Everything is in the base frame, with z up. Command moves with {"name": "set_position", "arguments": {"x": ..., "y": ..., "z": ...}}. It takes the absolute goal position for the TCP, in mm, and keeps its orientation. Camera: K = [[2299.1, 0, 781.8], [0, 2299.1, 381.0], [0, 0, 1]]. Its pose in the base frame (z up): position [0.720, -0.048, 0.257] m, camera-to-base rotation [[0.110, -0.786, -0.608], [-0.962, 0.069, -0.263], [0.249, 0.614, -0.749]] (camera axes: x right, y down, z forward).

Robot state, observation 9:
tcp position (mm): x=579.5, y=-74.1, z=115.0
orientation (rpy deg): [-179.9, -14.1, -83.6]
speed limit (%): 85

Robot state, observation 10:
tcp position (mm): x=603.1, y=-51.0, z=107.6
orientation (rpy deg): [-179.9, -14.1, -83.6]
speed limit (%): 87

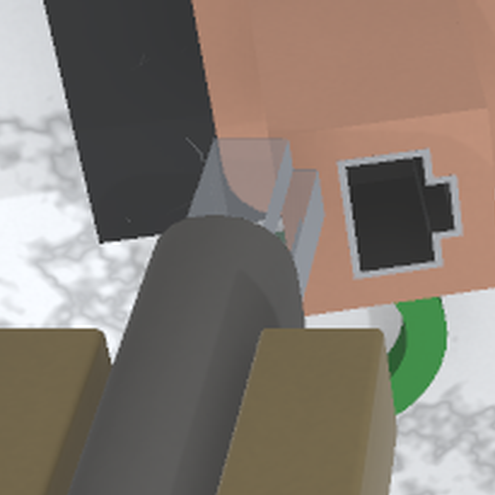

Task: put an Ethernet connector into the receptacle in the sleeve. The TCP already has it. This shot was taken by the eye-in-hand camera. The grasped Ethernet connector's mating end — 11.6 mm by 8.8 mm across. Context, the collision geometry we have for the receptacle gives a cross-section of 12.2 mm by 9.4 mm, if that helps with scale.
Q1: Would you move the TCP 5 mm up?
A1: {"name": "set_position", "arguments": {"x": 603.1, "y": -51.0, "z": 112.6}}
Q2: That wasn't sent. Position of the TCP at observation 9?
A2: x=579.5, y=-74.1, z=115.0
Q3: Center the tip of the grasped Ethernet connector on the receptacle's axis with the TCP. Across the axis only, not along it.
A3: {"name": "set_position", "arguments": {"x": 597.7, "y": -63.1, "z": 107.6}}
